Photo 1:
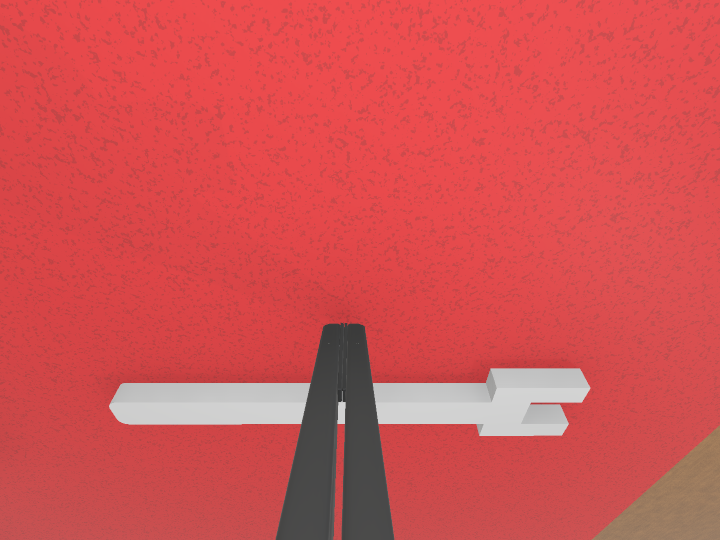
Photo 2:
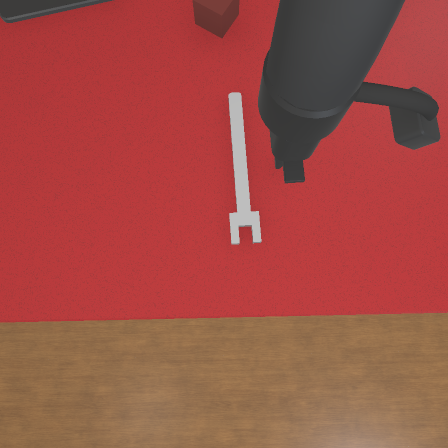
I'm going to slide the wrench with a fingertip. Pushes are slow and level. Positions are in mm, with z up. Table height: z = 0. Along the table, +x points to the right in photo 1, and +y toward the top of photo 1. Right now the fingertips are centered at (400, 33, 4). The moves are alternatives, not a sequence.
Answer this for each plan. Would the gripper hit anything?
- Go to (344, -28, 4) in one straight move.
Yes.
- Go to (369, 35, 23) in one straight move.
No.
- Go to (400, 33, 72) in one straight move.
No.
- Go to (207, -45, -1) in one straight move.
Yes.
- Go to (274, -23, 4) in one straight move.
Yes.
